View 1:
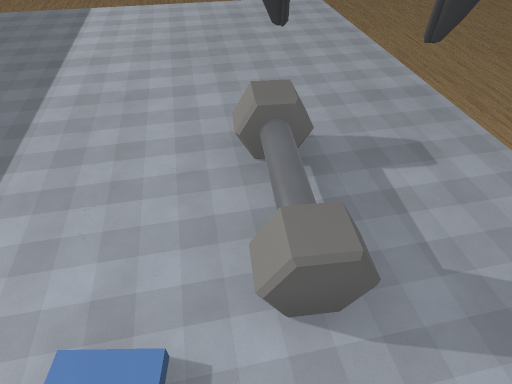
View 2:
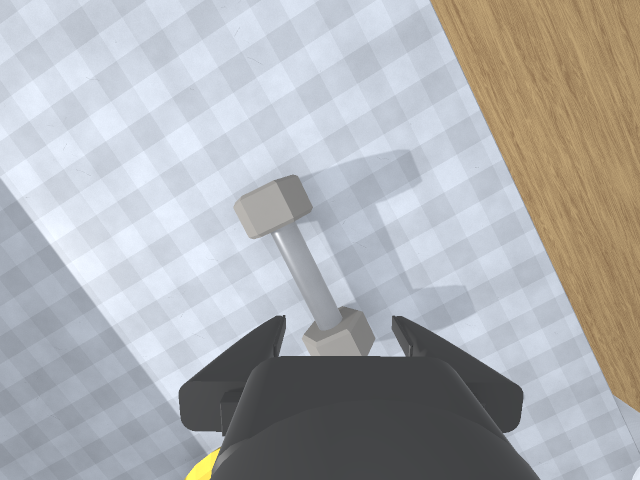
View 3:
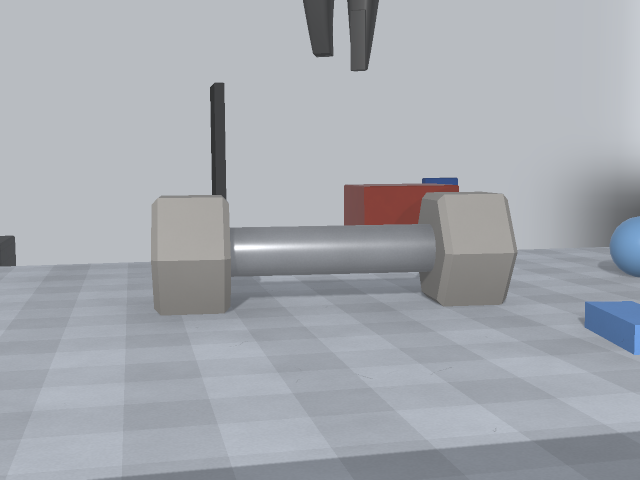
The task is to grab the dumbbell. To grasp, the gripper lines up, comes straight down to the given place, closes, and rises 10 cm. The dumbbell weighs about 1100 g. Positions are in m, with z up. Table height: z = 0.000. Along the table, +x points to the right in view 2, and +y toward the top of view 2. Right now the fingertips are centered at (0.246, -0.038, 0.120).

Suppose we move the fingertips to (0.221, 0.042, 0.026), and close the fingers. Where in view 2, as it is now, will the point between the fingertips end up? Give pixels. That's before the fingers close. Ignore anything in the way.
(305, 185)

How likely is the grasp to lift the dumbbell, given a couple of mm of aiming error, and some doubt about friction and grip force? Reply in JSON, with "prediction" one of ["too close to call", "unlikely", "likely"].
{"prediction": "unlikely"}

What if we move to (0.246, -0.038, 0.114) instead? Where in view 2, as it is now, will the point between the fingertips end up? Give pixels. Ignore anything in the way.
(338, 317)

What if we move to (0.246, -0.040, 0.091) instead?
(336, 305)

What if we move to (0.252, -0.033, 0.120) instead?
(349, 314)

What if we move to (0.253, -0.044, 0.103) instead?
(348, 319)
